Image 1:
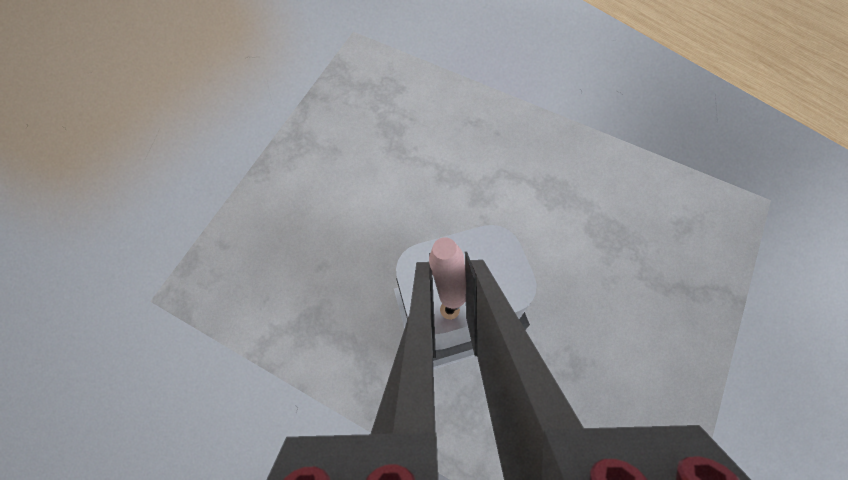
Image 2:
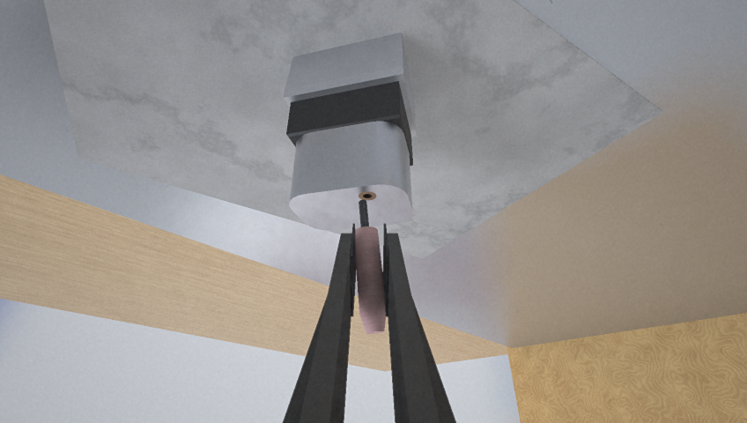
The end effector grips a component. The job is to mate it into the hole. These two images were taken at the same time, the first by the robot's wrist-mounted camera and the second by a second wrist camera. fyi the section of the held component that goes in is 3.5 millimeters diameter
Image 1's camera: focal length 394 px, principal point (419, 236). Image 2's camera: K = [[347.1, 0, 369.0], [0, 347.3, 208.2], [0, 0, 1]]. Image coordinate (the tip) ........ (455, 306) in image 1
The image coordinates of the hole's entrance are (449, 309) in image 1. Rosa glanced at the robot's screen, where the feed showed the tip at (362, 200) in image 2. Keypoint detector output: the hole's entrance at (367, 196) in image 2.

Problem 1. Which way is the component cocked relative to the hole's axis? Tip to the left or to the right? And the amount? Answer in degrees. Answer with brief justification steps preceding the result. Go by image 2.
Tip at (362, 200)
50 mm back along its center line: (374, 324)
If it were straight, that would be at (361, 324)
The difference has a component of 13.0 px to the right
At about 2.8 px/mm, that's 13.0 / 2.8 = 4.6 mm
Its back end leans asin(4.6 / 50) = 5° that way, so its tip points to the left
Final answer: 5 degrees left
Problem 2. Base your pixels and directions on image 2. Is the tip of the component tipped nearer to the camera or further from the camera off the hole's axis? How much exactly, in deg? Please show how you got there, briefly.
If it were straight, the component would be seen about 62° from end-on
It's seen about 62° from end-on
Its back end leans 62 - 62 = 0°
Final answer: 0 degrees
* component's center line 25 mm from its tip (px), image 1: (451, 284)
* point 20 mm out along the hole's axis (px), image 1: (451, 293)
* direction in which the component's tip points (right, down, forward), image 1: [0.13, 0.45, 0.88]
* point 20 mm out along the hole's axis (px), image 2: (367, 240)
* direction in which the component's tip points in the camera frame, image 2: [-0.09, -0.89, 0.44]
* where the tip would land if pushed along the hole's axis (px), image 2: (362, 196)
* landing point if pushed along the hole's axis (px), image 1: (455, 307)
